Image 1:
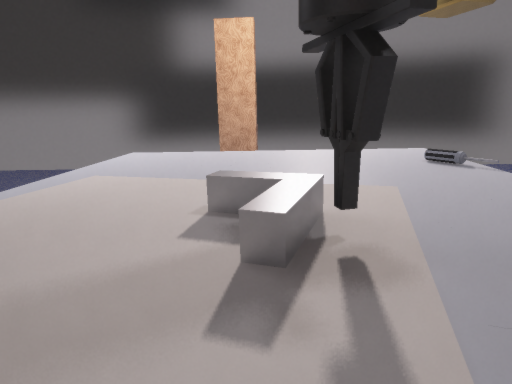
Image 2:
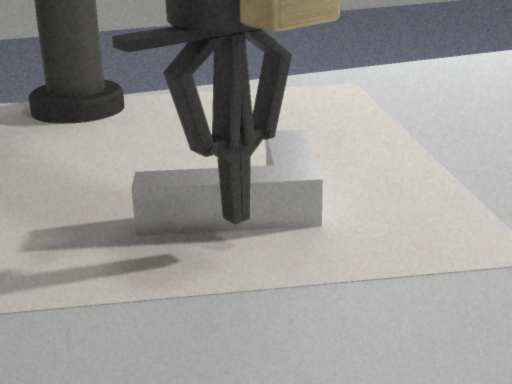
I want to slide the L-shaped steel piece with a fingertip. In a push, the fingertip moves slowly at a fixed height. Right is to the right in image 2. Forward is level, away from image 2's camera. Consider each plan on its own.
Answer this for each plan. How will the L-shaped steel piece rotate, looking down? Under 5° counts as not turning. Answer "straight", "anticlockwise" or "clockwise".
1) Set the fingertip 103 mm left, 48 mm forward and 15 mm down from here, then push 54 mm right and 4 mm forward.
straight
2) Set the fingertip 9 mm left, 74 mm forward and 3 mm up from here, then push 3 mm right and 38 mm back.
anticlockwise
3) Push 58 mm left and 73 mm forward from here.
clockwise
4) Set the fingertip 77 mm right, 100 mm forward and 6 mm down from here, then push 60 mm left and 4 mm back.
anticlockwise
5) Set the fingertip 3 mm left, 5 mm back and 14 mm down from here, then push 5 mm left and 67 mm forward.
clockwise
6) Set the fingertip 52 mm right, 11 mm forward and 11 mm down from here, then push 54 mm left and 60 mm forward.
anticlockwise
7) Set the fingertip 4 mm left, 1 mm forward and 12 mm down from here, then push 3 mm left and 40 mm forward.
clockwise
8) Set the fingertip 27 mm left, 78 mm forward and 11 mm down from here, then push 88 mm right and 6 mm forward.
clockwise
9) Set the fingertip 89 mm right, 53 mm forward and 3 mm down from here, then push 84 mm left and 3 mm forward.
straight
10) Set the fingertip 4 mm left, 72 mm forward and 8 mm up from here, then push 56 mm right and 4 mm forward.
clockwise
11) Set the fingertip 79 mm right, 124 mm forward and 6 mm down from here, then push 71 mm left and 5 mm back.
anticlockwise
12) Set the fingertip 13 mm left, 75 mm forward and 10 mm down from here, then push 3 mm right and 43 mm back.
anticlockwise
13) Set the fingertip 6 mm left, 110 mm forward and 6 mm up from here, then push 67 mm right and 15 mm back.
clockwise
